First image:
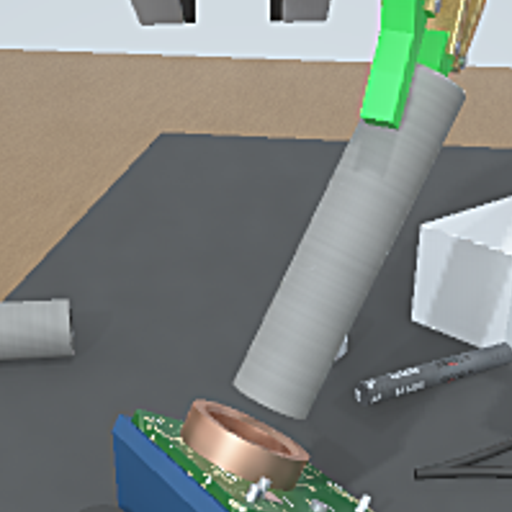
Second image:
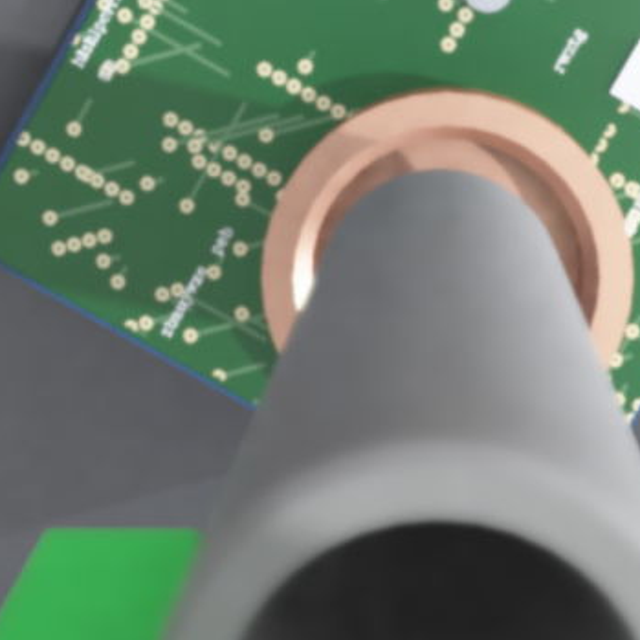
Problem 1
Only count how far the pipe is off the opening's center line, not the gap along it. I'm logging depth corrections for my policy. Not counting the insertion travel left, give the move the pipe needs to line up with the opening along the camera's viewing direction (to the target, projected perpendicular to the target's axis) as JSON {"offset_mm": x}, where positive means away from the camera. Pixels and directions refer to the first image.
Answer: {"offset_mm": -0.7}
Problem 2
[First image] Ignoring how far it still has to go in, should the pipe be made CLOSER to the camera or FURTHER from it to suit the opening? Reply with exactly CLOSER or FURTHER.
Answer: CLOSER
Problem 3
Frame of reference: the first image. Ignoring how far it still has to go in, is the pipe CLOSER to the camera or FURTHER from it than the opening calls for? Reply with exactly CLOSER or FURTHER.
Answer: FURTHER
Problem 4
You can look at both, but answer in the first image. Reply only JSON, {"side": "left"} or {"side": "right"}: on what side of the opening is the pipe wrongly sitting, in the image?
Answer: {"side": "right"}
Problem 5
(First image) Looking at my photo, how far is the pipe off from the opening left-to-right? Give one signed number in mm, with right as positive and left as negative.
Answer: +0.9 mm
